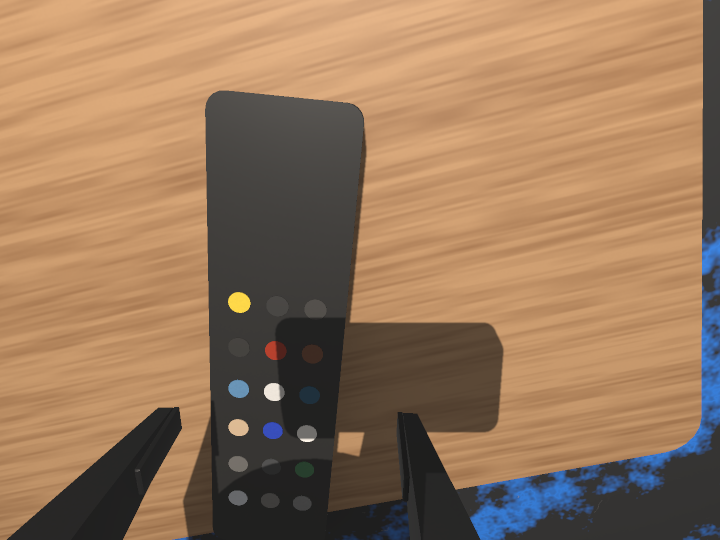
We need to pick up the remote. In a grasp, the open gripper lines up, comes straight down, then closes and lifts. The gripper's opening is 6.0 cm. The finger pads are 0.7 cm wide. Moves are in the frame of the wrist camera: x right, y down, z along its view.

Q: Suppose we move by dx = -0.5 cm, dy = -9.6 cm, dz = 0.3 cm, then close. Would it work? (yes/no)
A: no

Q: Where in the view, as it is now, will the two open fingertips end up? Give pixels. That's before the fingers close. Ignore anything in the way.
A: (166, 77) and (376, 81)

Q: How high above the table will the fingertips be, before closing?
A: 0.8 cm

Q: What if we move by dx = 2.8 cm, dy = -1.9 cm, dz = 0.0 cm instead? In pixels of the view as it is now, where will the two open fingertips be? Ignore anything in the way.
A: (280, 350) and (497, 355)

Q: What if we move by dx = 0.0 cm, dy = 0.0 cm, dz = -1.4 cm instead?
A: (159, 435) and (401, 441)

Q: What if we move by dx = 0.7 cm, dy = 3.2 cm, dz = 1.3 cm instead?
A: (220, 508) and (416, 513)

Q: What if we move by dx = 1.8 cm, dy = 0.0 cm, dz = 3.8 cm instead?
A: (271, 383) and (437, 387)

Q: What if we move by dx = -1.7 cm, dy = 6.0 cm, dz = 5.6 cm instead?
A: (194, 521) and (344, 525)

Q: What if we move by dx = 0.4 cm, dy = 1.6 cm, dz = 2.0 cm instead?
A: (216, 446) and (403, 450)

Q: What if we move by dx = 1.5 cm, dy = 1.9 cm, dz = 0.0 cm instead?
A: (235, 485) and (451, 491)
